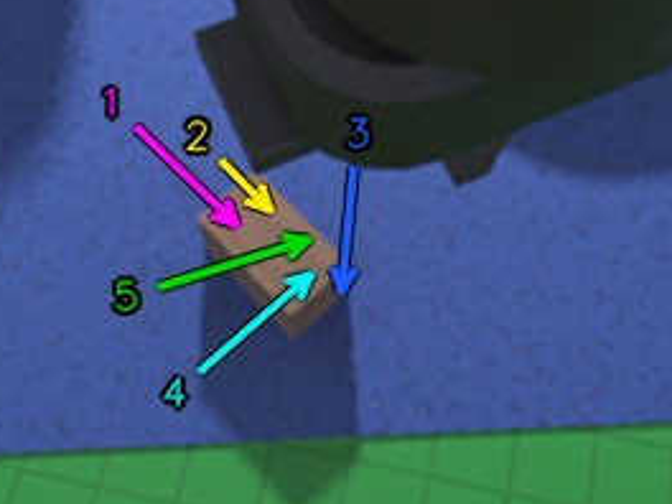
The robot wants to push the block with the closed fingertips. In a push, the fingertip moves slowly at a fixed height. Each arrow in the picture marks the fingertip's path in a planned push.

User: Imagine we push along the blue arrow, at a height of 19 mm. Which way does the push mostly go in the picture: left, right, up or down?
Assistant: down

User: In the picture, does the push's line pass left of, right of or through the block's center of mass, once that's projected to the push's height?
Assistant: Right of it

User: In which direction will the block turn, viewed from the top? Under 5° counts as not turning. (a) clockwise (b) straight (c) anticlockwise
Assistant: a
